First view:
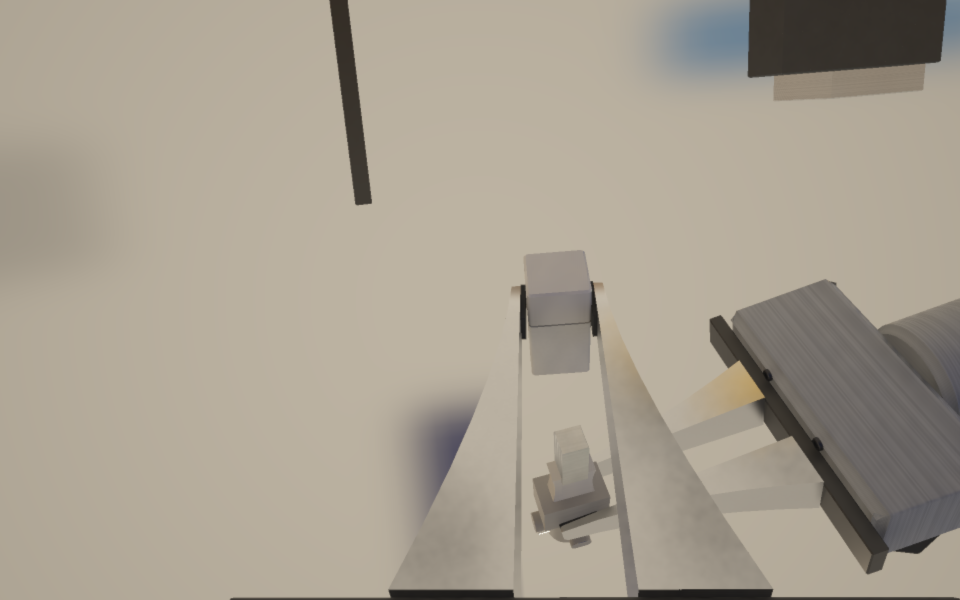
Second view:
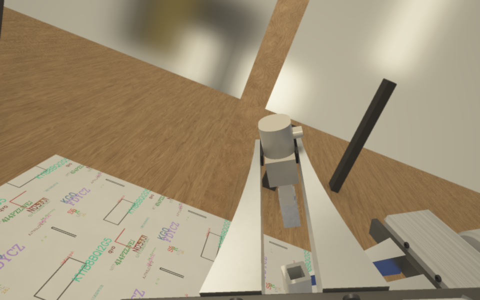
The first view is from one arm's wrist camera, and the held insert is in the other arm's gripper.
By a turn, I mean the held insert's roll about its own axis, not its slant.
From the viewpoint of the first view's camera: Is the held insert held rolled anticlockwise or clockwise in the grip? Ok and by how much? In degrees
0°
